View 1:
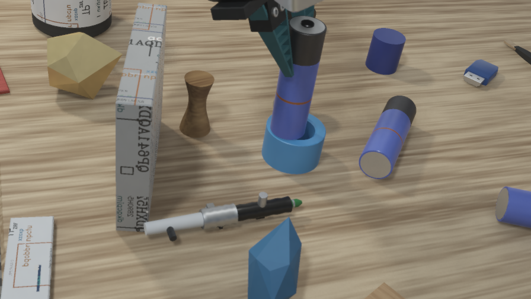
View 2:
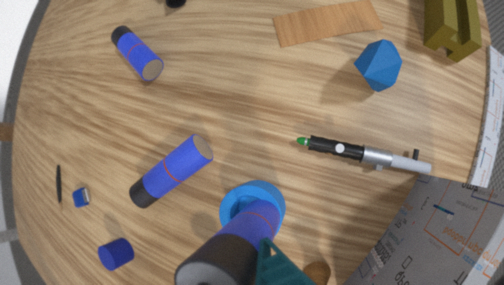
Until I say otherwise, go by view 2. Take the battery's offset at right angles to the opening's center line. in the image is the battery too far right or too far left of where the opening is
too far right

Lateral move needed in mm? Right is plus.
-7.2 mm
